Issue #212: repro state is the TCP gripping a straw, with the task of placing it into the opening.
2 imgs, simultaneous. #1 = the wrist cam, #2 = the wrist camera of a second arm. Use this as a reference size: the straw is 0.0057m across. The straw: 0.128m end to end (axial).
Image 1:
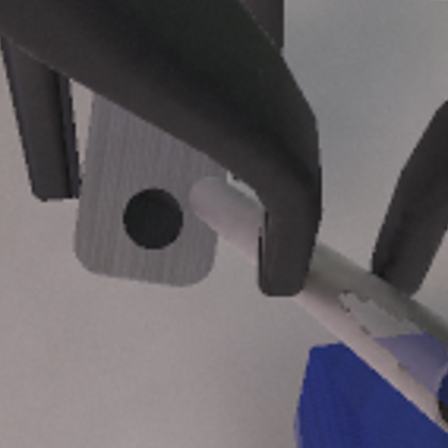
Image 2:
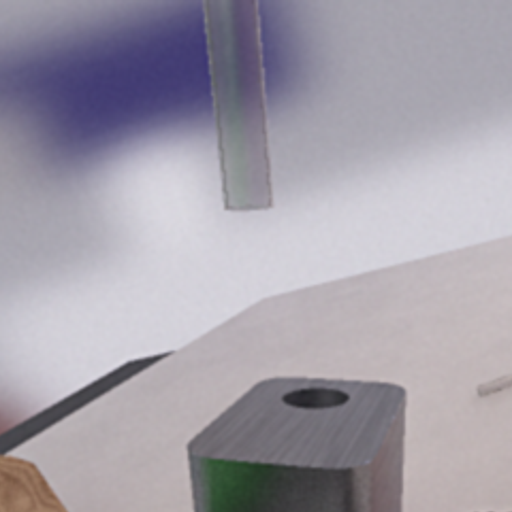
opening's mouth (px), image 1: [153, 219]
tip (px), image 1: [210, 198]
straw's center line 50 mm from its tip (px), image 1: [271, 242]
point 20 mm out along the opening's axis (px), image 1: [157, 212]
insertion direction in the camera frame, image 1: [-0.04, -0.17, 0.98]
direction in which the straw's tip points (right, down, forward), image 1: [-0.10, -0.32, 0.94]
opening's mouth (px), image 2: [315, 397]
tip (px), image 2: [249, 208]
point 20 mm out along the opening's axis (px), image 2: [312, 236]
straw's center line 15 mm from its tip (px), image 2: [235, 60]
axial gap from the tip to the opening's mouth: 23.3 mm
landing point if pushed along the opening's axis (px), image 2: [260, 401]
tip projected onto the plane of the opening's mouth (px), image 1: [200, 207]

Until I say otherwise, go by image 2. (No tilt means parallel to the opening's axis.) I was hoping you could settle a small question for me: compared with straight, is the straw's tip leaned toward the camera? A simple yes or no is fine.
Yes

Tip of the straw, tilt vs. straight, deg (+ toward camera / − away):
9.1°

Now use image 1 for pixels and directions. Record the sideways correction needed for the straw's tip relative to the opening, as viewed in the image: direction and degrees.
Right, 3.8°
